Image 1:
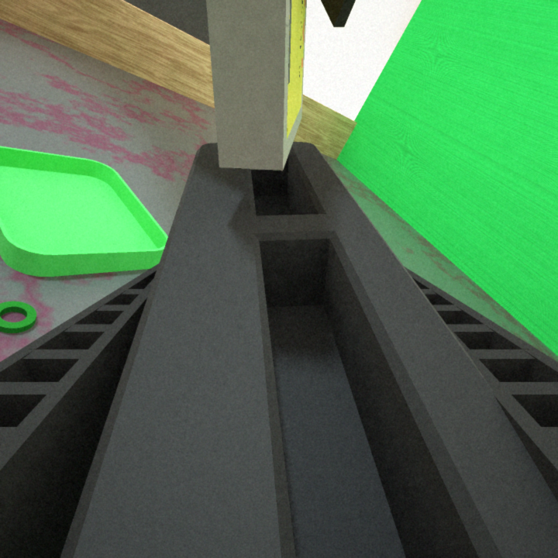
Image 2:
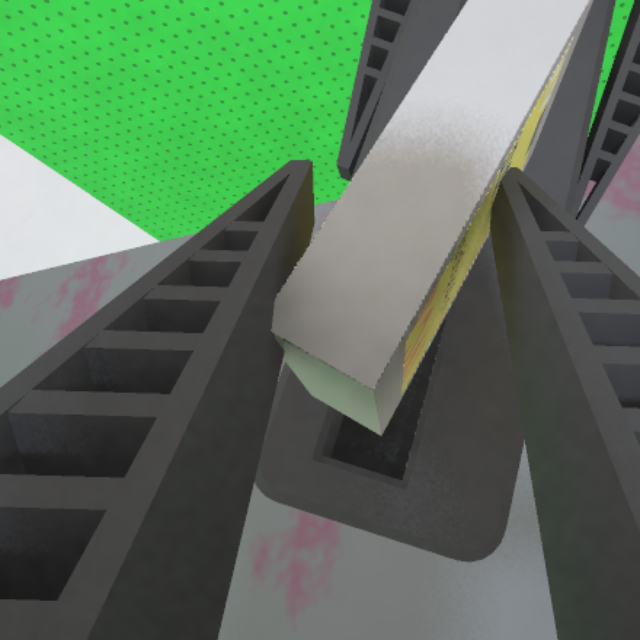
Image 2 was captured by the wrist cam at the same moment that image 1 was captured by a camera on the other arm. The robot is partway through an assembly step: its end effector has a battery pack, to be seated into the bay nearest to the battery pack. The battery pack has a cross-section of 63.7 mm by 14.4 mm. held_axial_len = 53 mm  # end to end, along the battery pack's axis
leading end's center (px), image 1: (270, 137)
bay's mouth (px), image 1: (276, 172)
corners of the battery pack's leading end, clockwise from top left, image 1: (263, 116), (301, 118), (282, 170), (219, 167)
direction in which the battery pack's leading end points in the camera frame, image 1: [-0.01, 0.83, 0.56]
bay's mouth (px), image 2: (409, 305)
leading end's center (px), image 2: (429, 266)
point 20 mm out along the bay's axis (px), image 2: (411, 276)
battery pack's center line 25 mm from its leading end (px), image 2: (437, 216)
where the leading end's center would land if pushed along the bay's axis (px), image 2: (427, 284)
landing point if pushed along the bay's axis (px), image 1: (270, 177)
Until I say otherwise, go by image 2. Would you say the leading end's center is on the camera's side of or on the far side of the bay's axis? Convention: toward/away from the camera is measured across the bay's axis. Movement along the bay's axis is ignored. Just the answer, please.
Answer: far side
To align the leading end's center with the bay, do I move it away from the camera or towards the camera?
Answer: towards
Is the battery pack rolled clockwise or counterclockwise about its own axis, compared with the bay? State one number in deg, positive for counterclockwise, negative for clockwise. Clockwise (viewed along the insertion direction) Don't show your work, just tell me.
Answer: -13
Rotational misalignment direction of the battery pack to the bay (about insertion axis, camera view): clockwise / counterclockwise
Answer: clockwise
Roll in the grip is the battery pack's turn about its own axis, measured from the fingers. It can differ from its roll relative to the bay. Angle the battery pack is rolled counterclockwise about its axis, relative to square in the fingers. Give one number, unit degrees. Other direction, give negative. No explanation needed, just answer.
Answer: -27
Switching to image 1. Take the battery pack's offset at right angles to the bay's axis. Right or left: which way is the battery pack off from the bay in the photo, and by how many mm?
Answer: Left, 1.9 mm
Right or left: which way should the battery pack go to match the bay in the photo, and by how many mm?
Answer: Right, 1.9 mm
